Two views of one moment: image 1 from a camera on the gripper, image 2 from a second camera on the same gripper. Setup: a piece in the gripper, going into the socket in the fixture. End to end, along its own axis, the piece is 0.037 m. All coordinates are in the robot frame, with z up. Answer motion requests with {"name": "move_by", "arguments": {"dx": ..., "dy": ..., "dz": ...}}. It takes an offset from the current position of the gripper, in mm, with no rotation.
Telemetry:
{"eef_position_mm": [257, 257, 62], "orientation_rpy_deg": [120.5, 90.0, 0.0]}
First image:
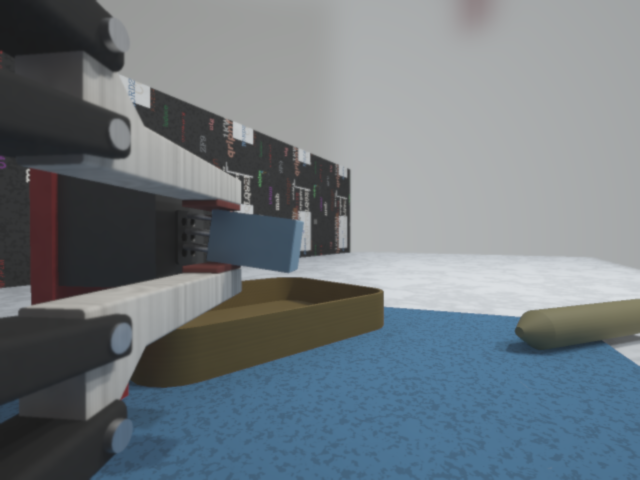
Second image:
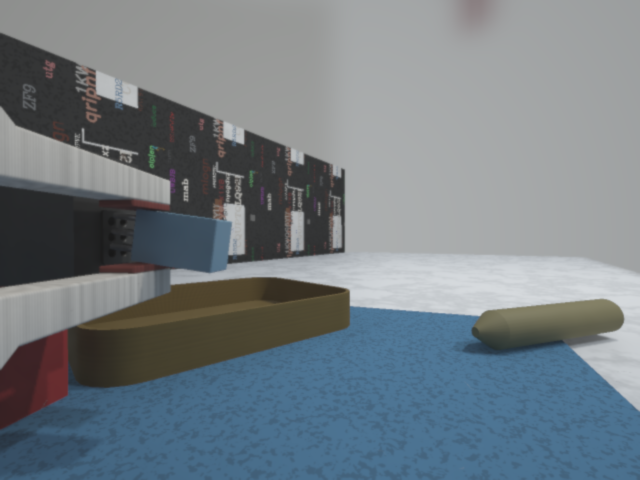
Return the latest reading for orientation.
[120.5, 90.0, 0.0]
